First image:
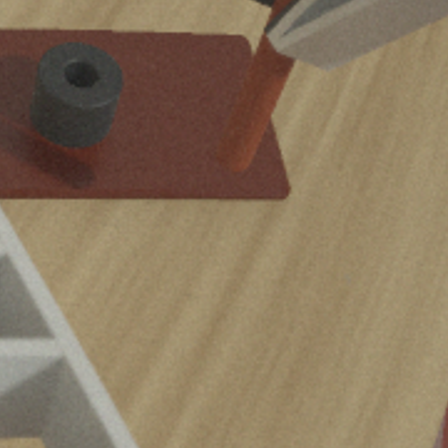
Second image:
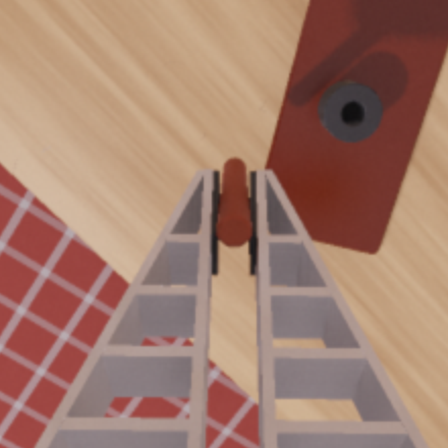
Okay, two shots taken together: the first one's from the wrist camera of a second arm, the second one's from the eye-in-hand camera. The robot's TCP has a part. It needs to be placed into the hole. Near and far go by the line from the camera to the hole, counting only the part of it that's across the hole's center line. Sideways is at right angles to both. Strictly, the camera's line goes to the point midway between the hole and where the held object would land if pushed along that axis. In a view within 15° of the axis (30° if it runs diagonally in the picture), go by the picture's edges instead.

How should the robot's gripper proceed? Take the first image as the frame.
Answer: Shift the part 3.7 cm left and 2.2 cm away from the camera. Then slide it straight in.
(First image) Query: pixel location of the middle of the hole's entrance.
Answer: (80, 73)
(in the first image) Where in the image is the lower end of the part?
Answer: (232, 158)
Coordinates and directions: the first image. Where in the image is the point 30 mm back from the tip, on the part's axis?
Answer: (274, 59)
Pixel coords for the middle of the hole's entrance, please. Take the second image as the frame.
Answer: (353, 113)
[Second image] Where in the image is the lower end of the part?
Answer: (234, 168)
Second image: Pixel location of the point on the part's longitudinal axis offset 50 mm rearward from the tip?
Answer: (234, 210)
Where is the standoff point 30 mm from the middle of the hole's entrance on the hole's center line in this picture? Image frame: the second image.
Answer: (373, 125)
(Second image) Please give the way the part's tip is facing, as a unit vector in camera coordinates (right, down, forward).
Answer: [0.02, -0.30, 0.95]
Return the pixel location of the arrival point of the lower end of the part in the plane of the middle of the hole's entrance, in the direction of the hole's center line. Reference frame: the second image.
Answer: (234, 159)
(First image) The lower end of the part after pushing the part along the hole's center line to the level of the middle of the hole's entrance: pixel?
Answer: (213, 200)
